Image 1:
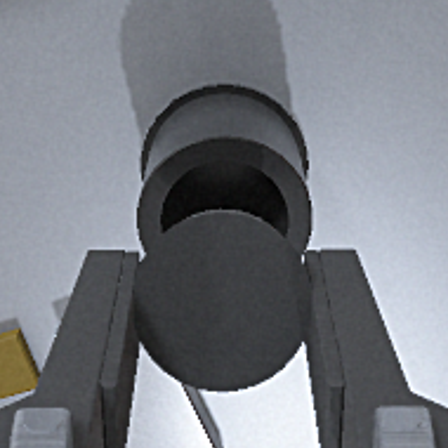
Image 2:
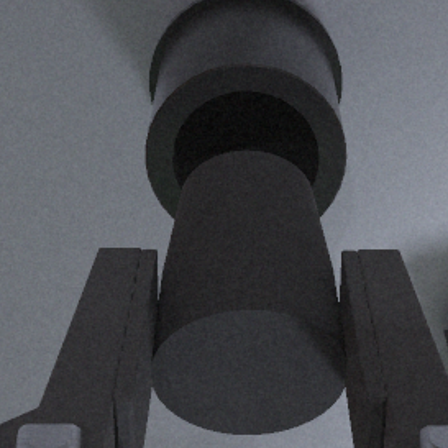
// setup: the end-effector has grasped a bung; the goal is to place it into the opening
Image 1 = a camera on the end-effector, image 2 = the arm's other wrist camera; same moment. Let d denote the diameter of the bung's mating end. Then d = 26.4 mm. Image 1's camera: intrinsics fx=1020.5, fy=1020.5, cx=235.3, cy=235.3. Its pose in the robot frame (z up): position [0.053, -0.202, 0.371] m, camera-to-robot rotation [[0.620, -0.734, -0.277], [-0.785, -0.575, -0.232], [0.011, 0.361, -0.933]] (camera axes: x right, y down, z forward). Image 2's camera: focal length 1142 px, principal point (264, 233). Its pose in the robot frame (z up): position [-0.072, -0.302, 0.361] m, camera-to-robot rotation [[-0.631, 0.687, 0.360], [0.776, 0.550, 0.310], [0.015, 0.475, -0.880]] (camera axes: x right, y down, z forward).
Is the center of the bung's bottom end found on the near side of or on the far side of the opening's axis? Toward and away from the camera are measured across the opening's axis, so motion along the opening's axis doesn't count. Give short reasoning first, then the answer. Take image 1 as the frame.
Image 1: leading end at (224, 272), opening at (224, 221)
Image 2: leading end at (246, 201), opening at (246, 159)
Let g be the gap along the axis, d the offset away from image 1's camera, and s the offset to the right in image 1
s ≈ -0.1 mm
In image 1 it looks 9.5 mm out along the axis: 0.35 g + 0.94 d = 9.5
In image 2 it looks 6.8 mm out along the axis: 0.42 g - 0.91 d - 0.01 s = 6.8
Solving: g = 21.1 mm, d = 2.3 mm
=> far side

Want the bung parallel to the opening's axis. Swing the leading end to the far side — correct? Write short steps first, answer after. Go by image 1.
If it were straight, the bung would be seen about 23° from end-on
It's seen about 7° from end-on
Its tail end leans 23 - 7 = 16° to the near side, so its leading end points to the far side
=> no
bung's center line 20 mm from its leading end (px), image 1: (223, 287)
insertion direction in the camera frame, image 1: [-0.01, -0.36, 0.93]
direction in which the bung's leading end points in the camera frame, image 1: [0.00, -0.09, 1.00]
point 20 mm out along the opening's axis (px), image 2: (246, 210)
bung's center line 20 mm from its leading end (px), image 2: (248, 290)
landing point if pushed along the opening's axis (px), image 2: (246, 148)
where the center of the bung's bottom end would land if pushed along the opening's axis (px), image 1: (224, 231)
